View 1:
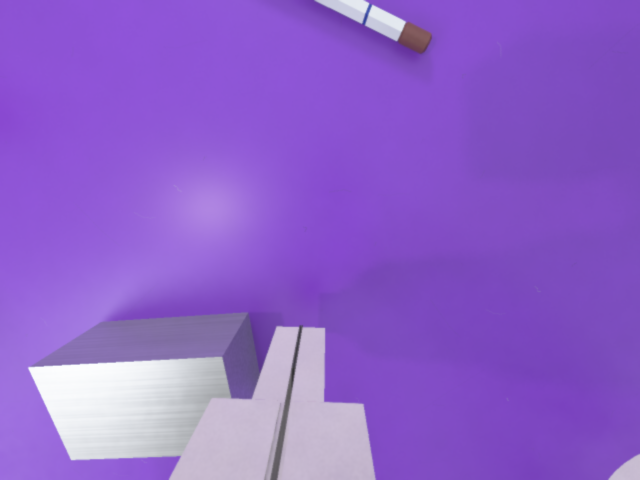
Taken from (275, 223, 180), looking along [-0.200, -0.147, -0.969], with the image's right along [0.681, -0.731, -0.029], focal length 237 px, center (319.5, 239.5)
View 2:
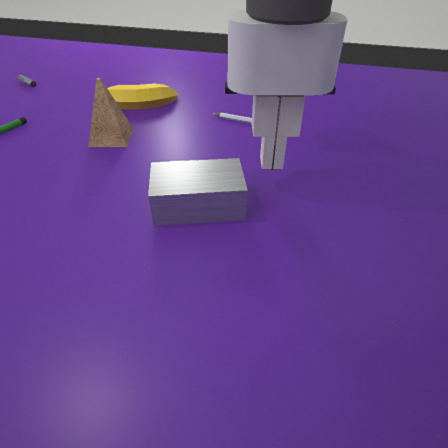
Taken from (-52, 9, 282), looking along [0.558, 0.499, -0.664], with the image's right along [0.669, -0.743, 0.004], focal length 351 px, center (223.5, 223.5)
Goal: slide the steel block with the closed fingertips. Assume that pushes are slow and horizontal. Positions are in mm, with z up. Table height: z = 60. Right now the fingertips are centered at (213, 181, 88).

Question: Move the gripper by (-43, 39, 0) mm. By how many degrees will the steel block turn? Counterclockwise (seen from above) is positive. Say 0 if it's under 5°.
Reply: 14
